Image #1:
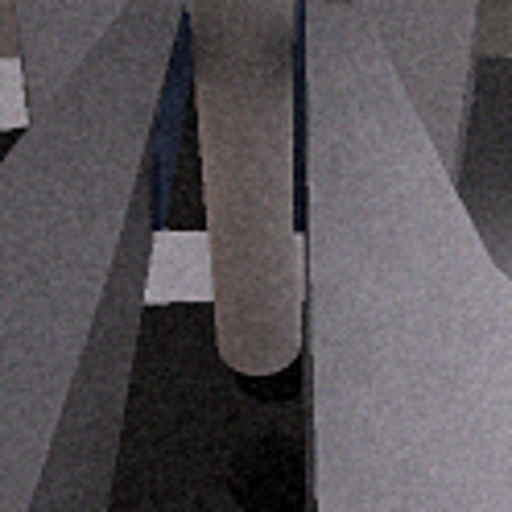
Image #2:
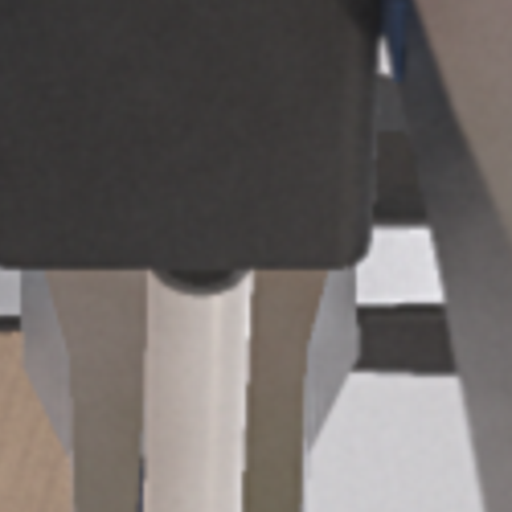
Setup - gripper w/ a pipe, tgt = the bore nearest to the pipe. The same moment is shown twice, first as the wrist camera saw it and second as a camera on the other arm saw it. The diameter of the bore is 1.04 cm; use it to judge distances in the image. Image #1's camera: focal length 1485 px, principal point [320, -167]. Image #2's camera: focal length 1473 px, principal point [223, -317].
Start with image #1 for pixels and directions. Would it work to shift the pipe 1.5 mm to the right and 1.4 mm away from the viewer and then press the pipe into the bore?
Yes. It's already straight, so go ahead.

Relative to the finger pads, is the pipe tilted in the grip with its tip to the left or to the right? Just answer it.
right
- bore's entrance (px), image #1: [272, 362]
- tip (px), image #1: [259, 337]
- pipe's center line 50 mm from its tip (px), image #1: [242, 36]
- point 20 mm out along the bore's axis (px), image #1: [272, 263]
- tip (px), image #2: [200, 258]
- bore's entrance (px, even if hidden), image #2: [215, 207]
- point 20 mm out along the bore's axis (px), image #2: [216, 369]
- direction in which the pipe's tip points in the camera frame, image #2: [0.03, -0.94, -0.34]
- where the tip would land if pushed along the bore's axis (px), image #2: [199, 197]
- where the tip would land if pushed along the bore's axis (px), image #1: [259, 372]

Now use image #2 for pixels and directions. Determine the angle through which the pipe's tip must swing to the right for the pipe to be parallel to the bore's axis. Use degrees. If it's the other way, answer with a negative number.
-2
